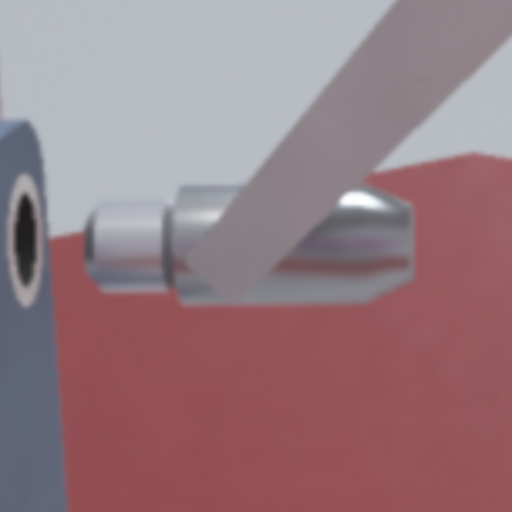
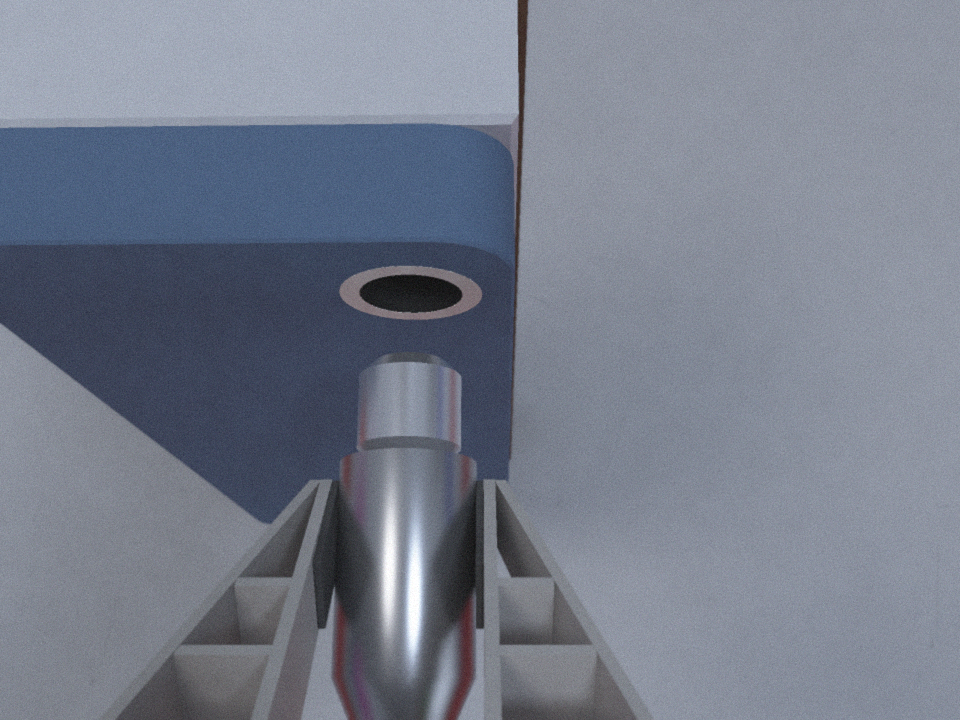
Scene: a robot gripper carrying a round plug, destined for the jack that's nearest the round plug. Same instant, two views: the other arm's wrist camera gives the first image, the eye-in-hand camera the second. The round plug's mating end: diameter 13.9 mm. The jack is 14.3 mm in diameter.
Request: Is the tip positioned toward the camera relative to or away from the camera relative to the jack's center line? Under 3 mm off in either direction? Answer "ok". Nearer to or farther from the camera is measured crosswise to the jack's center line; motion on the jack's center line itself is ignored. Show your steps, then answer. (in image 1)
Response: Image 1: tip at (90, 245), jack at (25, 240)
Image 2: tip at (410, 363), jack at (411, 294)
Let g be the gap along the axis, d the offset away from image 1's camera, and s the offset downward in image 1
s ≈ 0.9 mm
In image 1 it looks 9.5 mm out along the axis: 0.97 g + 0.25 d = 9.5
In image 2 it looks 0.2 mm across the axis (right is positive): 0.99 d - 0.14 s = 0.2
Solving: g = 9.7 mm, d = 0.3 mm
So: ok
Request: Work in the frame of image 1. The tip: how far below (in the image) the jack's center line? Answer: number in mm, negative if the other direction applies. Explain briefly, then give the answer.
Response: Tip at (90, 245), jack at (25, 240)
Gap along the axis ≈ 9.8 mm
Pushed straight in, it lands at (26, 246)
Its miss has a component of 6.1 px down in the image
Scale that way ≈ 6.69 px/mm
Offset = 6.1 / 6.69 = 0.9 mm
So: 0.9
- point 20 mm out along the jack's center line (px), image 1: (158, 239)
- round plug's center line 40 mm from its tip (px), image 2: (404, 668)
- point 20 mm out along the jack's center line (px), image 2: (407, 434)
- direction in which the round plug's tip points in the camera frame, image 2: [0.00, -0.95, 0.31]
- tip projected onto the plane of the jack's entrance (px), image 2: (412, 296)
